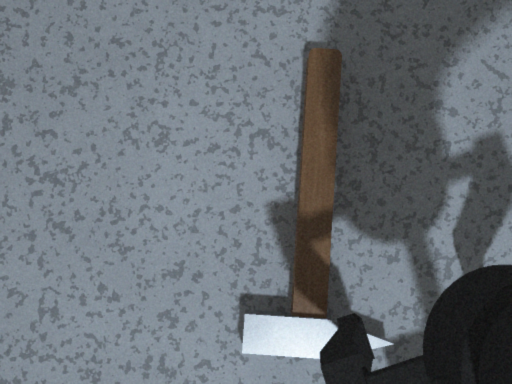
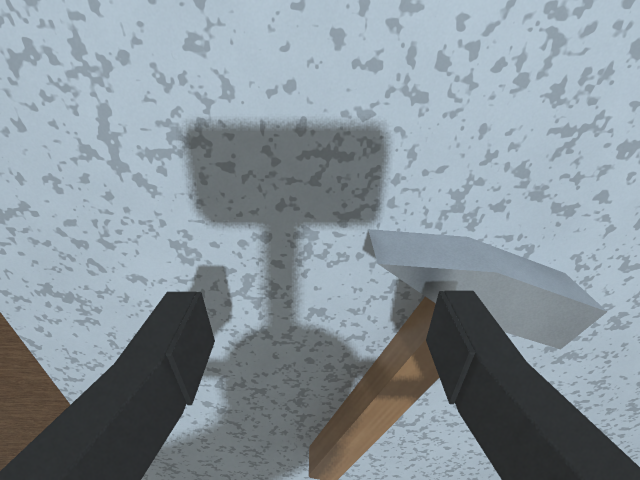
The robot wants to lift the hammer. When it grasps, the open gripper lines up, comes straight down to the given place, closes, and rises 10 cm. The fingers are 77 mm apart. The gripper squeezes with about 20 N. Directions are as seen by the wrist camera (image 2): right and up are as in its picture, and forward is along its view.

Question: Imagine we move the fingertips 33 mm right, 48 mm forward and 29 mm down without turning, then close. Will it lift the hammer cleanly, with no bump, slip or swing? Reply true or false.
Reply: true

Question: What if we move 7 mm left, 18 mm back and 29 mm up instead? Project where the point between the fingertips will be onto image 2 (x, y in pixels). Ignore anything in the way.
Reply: (295, 231)

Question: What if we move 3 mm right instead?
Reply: (328, 317)
